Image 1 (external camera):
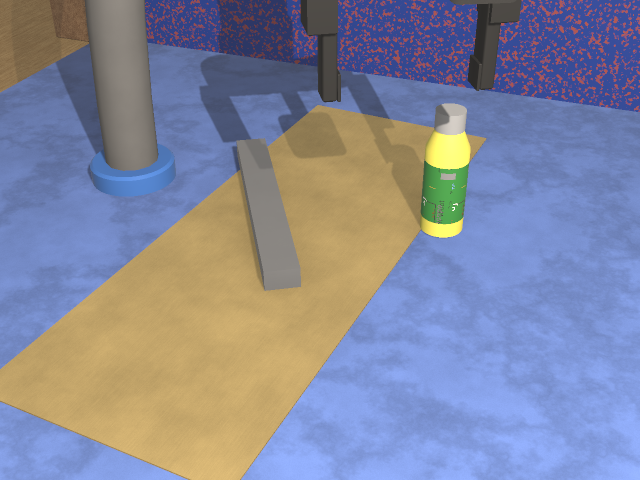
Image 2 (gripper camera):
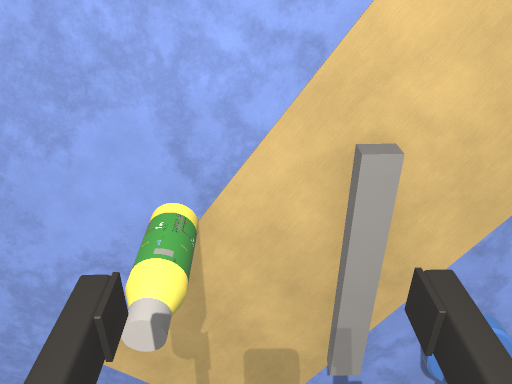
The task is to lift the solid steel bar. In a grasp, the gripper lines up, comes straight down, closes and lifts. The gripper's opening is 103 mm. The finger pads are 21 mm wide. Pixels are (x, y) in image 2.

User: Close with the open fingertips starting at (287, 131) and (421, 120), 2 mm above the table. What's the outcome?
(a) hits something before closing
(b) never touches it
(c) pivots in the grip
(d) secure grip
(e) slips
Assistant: b
